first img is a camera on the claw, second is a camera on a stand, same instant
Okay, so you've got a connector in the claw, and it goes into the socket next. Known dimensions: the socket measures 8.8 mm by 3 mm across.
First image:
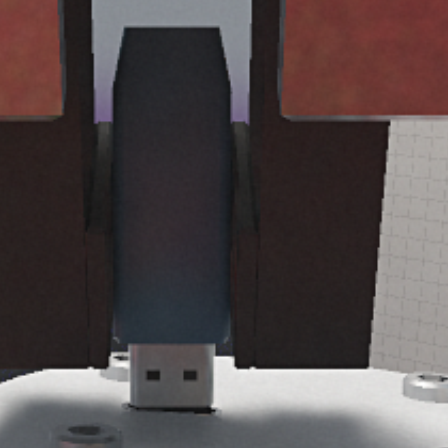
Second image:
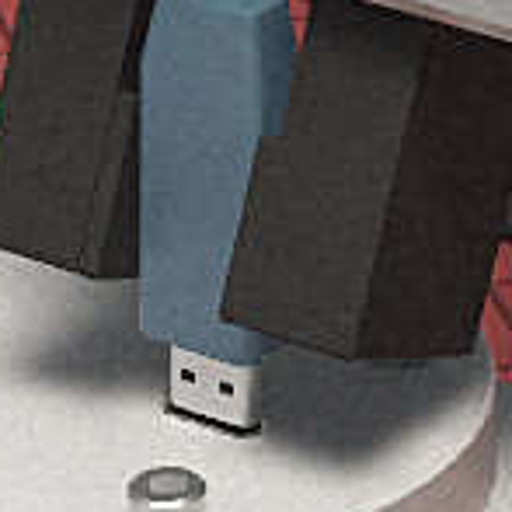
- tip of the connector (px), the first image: (171, 405)
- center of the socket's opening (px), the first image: (171, 408)
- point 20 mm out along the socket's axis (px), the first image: (181, 207)
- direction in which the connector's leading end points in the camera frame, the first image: [0.00, 0.99, 0.16]
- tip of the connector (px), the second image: (215, 412)
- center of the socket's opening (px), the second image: (214, 416)
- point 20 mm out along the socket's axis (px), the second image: (204, 195)
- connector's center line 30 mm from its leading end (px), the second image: (221, 75)
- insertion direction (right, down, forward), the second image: [-0.02, 0.85, 0.53]
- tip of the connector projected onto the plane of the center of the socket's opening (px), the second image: (215, 415)
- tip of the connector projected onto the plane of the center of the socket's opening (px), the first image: (171, 408)
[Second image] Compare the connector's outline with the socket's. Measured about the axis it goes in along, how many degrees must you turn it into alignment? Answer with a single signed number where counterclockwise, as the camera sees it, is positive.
-5.2 degrees
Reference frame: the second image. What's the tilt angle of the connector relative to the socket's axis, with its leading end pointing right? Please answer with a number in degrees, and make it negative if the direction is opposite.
-3.3
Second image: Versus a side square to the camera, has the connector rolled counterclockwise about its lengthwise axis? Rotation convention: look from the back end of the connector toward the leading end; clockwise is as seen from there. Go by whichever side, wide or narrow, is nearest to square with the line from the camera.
no
